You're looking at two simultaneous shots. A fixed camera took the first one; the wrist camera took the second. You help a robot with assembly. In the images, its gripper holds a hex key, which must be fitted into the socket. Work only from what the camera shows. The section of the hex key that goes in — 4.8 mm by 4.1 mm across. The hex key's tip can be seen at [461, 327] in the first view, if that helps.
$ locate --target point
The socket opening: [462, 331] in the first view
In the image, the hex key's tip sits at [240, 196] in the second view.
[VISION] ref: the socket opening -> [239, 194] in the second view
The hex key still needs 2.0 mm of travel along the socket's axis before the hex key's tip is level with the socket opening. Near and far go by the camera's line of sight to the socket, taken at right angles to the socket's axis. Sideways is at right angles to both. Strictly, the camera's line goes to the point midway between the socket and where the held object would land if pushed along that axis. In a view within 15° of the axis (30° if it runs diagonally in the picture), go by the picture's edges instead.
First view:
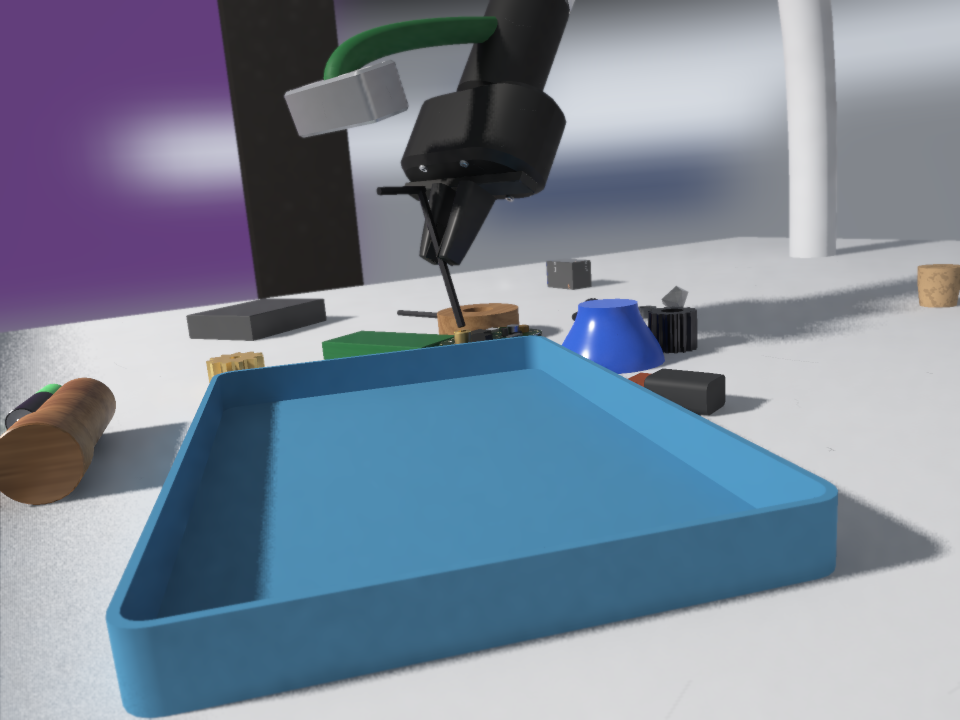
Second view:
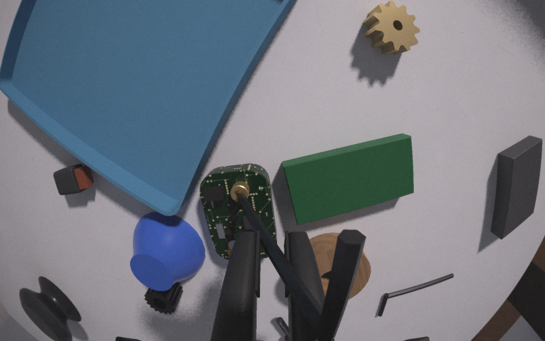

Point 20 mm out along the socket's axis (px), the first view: [459, 294]
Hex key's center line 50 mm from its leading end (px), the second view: [278, 259]
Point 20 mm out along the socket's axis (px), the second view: [232, 212]
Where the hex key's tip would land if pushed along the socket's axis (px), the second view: [241, 195]
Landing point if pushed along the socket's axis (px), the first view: [462, 330]
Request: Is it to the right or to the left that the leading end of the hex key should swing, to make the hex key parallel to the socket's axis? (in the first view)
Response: Left
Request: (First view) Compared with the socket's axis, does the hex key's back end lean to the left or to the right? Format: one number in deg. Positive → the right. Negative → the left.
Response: -12
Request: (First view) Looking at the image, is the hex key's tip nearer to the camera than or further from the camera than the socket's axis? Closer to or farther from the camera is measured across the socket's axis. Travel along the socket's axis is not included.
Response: Further
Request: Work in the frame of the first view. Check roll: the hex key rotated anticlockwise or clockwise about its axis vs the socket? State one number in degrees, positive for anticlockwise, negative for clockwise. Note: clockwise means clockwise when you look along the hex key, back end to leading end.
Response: -7
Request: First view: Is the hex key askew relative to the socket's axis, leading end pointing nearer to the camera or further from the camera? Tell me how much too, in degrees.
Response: Nearer, 17 degrees
